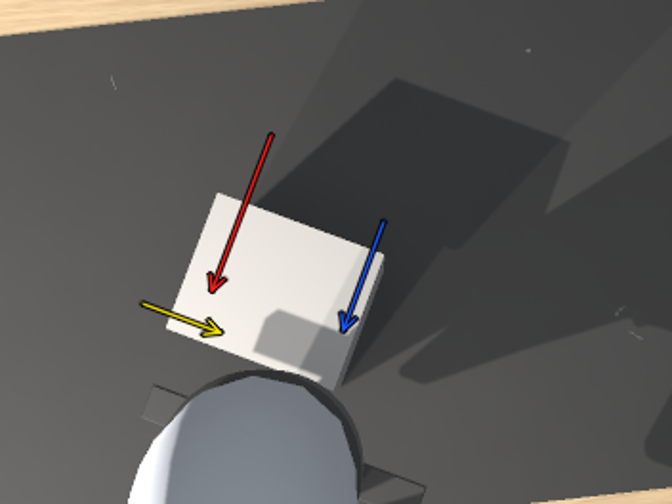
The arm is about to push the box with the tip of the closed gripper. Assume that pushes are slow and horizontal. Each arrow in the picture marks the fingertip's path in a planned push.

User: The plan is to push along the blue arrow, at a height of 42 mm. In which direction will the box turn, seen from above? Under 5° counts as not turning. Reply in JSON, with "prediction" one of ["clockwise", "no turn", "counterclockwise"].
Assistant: {"prediction": "clockwise"}
